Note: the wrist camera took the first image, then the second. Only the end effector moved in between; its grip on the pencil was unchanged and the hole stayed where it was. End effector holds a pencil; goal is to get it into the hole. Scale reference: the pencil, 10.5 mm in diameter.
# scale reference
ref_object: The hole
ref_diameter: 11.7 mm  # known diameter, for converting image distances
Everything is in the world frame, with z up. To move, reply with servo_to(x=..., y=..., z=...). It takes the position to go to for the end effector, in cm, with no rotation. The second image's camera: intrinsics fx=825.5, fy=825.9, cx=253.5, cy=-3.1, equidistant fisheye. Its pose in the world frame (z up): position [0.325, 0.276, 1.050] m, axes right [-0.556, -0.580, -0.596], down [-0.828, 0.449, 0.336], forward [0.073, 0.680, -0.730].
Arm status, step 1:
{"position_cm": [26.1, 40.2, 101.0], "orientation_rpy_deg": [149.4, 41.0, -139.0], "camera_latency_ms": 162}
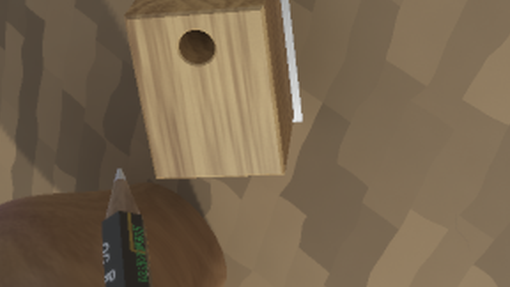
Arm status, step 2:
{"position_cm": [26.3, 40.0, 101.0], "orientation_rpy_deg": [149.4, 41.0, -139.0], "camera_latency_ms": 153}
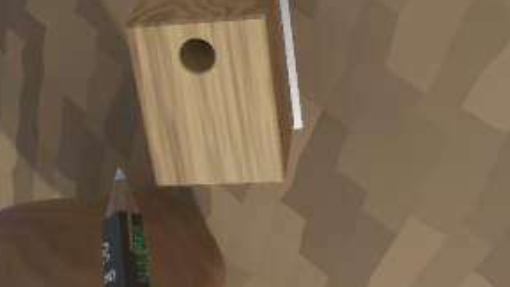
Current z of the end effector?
101.0 cm
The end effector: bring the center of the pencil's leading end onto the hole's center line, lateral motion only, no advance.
servo_to(x=25.8, y=39.8, z=100.7)
